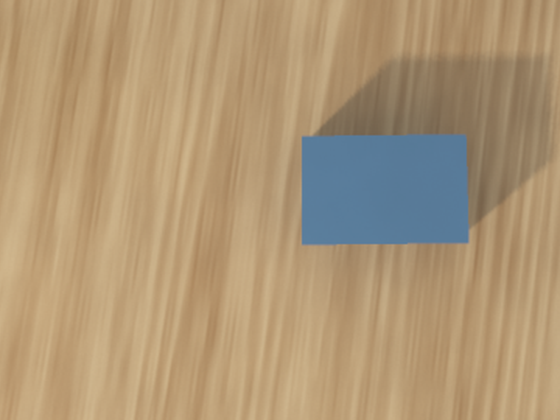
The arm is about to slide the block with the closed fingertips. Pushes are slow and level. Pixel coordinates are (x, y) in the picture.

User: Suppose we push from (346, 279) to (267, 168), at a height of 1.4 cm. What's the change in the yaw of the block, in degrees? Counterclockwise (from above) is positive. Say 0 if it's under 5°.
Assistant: -38
